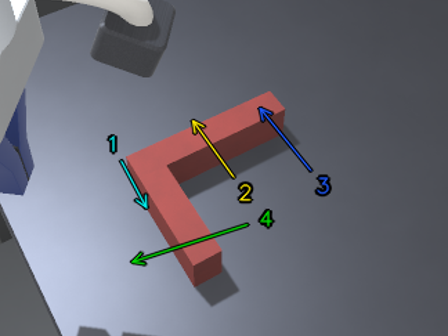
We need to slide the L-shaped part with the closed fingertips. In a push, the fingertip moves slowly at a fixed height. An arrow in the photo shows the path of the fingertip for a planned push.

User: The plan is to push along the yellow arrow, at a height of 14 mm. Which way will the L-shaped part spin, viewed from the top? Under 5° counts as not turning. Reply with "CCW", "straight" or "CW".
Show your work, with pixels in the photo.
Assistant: The push goes from [233, 177] to [193, 120].
In the photo, it goes mostly up.
The center of mass is at [197, 173].
The push's line passes right of the center of mass.
Pushing up, right of the center of mass, turns it counterclockwise.
Answer: CCW
